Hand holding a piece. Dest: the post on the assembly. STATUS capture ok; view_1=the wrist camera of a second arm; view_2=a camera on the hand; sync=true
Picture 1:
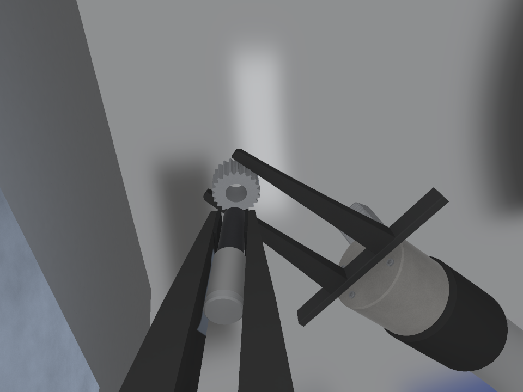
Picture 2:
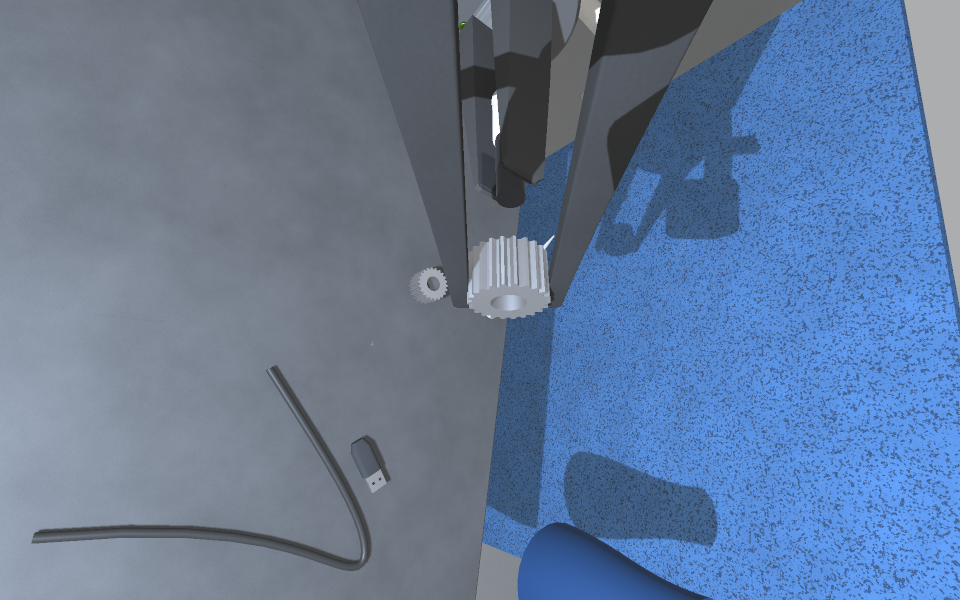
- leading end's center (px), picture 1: (236, 193)
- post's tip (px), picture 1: (235, 216)
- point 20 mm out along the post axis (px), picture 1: (237, 196)
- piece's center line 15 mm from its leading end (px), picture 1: (235, 180)
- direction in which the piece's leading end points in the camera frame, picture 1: [0.10, 0.54, -0.84]
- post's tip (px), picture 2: (511, 198)
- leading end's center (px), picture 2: (507, 257)
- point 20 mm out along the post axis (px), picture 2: (512, 241)
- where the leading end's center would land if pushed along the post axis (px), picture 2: (505, 197)
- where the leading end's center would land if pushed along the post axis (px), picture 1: (232, 219)

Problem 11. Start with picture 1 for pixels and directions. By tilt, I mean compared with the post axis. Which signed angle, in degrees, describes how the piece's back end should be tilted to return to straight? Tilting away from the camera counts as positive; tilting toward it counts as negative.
+3°

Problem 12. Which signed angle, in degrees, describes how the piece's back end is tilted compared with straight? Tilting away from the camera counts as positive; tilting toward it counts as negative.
-3°

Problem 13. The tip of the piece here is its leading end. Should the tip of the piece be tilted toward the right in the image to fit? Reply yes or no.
no

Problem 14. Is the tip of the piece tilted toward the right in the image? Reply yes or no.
yes

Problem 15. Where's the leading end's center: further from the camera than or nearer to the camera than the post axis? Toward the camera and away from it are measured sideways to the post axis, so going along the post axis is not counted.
further
